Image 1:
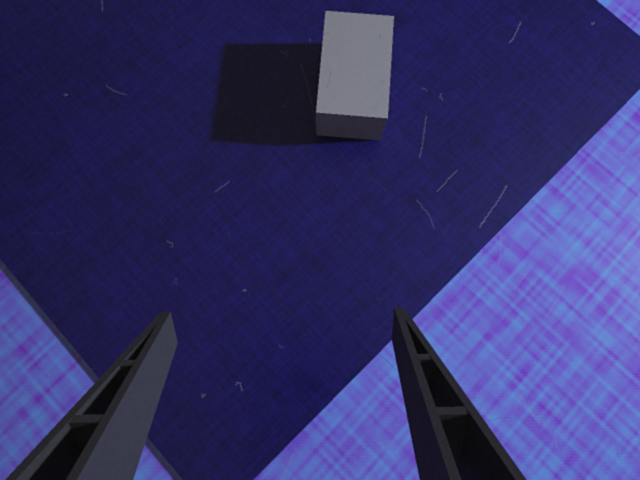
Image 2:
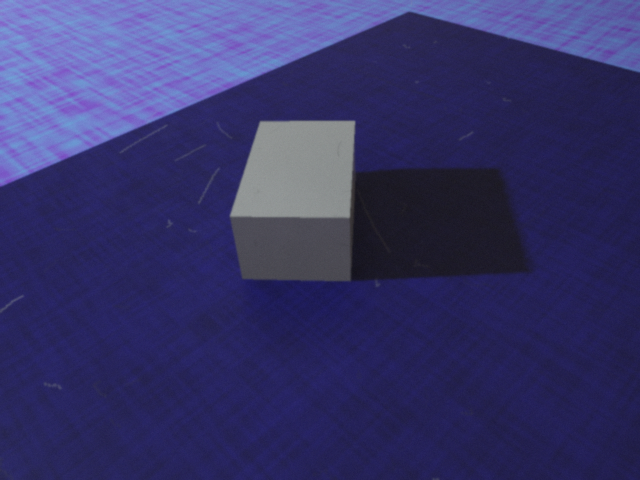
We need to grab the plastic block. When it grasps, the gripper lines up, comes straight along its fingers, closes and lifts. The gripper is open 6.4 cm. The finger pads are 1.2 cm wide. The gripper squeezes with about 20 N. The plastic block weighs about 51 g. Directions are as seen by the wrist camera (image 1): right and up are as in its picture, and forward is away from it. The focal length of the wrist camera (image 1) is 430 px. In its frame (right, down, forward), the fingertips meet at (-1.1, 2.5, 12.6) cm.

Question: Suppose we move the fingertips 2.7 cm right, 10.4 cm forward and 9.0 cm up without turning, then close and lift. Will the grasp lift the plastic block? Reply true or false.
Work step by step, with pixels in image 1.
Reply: Open fingertips: (291, 119) and (411, 117)
Their height above the table: 1.4 cm
Way in: clear.
The fingers overlap it by 1.4 cm from their tips.
Width at the pads: 3.6 cm
Once gripped, the pads press on it head-on.
Weight: about 51 g
Center of mass: (353, 77)
The pads can hold that.
Answer: true

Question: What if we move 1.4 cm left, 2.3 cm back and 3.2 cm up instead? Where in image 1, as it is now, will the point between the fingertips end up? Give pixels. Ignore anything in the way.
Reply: (216, 210)

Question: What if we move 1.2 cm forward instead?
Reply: (286, 318)

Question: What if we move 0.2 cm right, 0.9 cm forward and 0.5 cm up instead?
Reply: (291, 303)

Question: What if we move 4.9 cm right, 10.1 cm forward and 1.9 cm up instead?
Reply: (392, 251)

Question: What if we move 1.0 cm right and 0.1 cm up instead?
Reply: (317, 322)

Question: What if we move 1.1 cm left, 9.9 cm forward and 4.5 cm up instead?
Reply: (279, 201)

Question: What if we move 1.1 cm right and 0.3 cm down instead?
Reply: (320, 334)
